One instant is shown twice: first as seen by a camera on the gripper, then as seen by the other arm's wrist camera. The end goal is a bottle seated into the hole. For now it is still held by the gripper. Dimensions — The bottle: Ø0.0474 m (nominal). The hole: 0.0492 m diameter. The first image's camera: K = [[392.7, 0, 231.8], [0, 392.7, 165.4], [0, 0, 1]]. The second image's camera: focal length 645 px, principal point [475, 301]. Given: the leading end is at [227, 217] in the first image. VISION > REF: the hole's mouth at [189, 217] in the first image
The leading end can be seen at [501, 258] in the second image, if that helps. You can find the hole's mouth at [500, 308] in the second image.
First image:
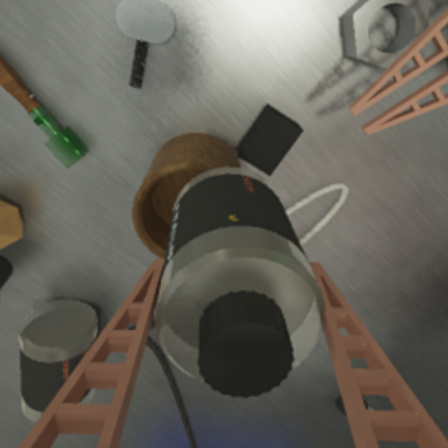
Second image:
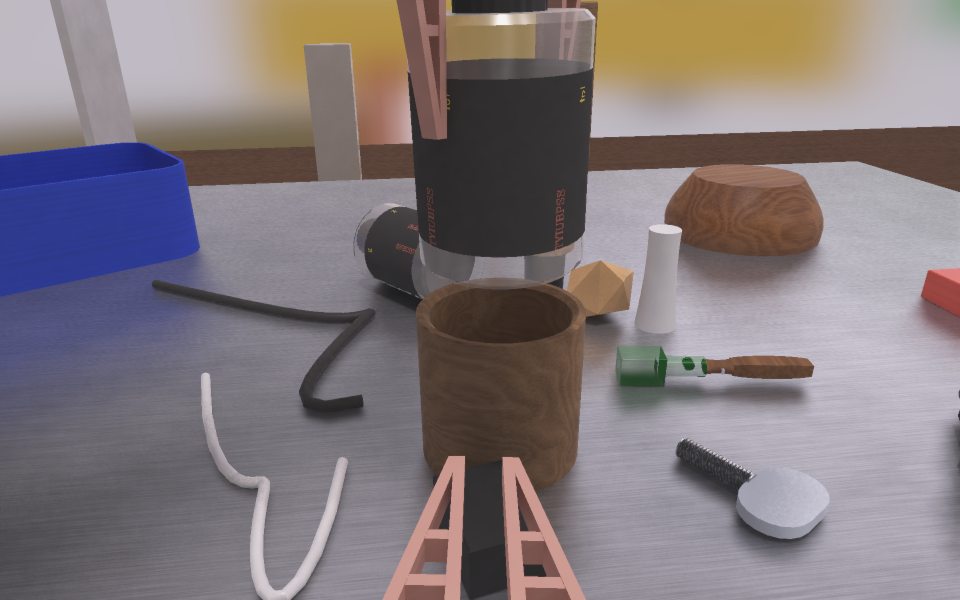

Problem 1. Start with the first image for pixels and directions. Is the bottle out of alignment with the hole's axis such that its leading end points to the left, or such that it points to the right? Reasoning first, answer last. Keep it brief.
Leading end at [227, 217]
50 mm back along its center line: [237, 289]
If it were straight, that would be at [230, 291]
The difference has a component of 6.5 px to the right
At about 3.2 px/mm, that's 6.5 / 3.2 = 2.0 mm
Its back end leans asin(2.0 / 50) = 2° that way, so its leading end points to the left
Answer: left

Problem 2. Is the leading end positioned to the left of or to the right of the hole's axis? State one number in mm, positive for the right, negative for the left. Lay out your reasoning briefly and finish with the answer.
Leading end at [227, 217], hole at [189, 217]
Gap along the axis ≈ 26.4 mm
Pushed straight in, it lands at [227, 192]
Its miss has a component of 35.6 px to the right
Scale that way ≈ 2.0 px/mm
Offset = 35.6 / 2.0 = 17.8 mm
Answer: 17.8

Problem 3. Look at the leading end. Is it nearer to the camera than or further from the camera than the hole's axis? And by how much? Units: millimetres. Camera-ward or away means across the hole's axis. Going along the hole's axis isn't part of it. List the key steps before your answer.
The first image: leading end at [227, 217], hole at [189, 217]
The second image: leading end at [501, 258], hole at [500, 308]
Let g be the gap along the axis, d the offset away from the first image's camera, and s the offset to the right in the first image
s ≈ 17.8 mm
In the first image it looks -2.5 mm out along the axis: 0.47 g + 0.88 d - 0.08 s = -2.5
In the second image it looks 14.5 mm out along the axis: 0.91 g + 0.26 d - 0.31 s = 14.5
Solving: g = 26.4 mm, d = -15.3 mm
Answer: 15.3 mm nearer

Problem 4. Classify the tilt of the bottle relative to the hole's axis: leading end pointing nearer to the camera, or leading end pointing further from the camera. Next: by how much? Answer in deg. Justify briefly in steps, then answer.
Leading end at [227, 217]
50 mm back along its center line: [237, 289]
If it were straight, that would be at [230, 291]
The difference has a component of 2.4 px nearer to the camera
At about 2.67 px/mm, that's 2.4 / 2.67 = 0.9 mm
Its back end leans asin(0.9 / 50) = 1° that way, so its leading end points further from the camera
Answer: 1° further
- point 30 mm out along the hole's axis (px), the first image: [184, 249]
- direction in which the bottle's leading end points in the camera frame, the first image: [-0.07, -0.33, 0.94]
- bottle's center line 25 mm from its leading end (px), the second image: [500, 174]
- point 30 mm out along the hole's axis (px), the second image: [500, 223]
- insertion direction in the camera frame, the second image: [0.01, 0.92, 0.40]
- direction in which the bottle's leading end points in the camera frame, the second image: [0.03, 0.90, 0.44]
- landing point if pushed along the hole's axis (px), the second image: [501, 338]
